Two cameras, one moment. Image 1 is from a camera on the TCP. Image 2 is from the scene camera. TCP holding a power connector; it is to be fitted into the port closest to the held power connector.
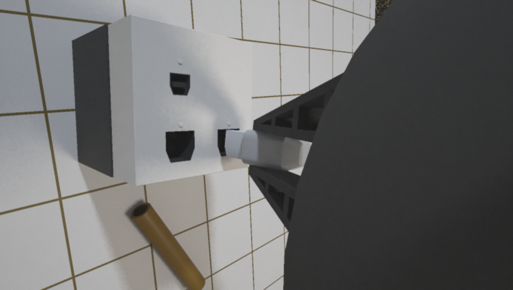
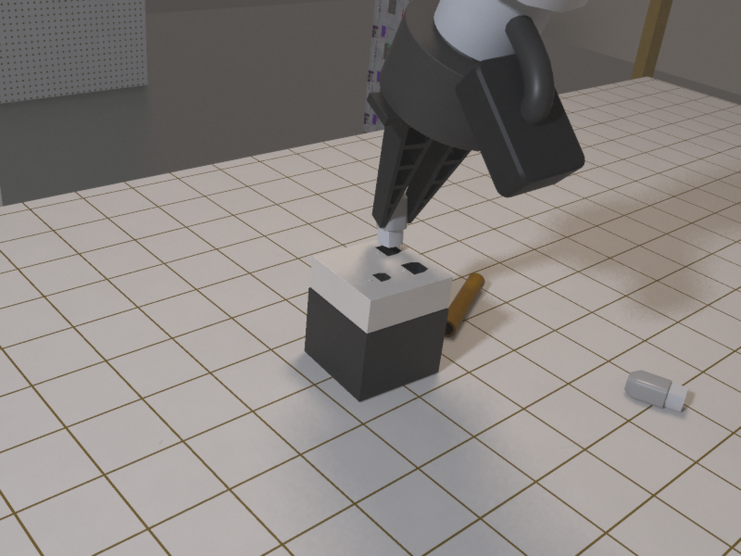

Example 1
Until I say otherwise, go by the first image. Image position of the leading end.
[233, 143]
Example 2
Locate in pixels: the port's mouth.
[228, 142]
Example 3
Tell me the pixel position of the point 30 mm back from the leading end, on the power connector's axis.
[289, 152]
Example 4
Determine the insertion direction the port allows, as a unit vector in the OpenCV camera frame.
[-0.71, -0.10, 0.69]
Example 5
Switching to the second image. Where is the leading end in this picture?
[390, 244]
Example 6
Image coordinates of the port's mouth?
[389, 249]
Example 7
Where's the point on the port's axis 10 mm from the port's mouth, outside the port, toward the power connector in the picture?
[391, 235]
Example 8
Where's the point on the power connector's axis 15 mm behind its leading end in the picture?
[391, 221]
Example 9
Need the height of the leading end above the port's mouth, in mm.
4.4 mm
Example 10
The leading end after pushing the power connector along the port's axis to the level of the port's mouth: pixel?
[390, 250]
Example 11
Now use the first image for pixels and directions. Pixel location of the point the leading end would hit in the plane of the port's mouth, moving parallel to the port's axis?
[227, 142]
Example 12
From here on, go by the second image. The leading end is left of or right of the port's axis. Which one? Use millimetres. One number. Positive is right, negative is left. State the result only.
0.6
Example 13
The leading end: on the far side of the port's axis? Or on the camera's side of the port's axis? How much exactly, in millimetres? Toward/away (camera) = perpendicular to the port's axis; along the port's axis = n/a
camera's side, 0.7 mm
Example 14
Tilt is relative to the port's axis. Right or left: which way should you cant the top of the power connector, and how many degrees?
Right, 5 degrees
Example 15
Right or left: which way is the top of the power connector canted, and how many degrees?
Left, 5 degrees
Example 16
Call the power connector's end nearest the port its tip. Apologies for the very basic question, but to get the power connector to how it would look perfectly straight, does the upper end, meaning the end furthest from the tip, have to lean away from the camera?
No
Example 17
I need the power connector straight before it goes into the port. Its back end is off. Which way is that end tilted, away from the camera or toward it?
Away from the camera.
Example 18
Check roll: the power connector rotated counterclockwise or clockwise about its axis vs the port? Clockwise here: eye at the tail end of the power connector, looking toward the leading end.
clockwise
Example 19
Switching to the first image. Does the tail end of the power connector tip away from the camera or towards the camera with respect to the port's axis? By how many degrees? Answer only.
away, 11 deg
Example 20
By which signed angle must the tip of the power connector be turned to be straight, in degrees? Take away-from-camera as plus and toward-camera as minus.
+11°
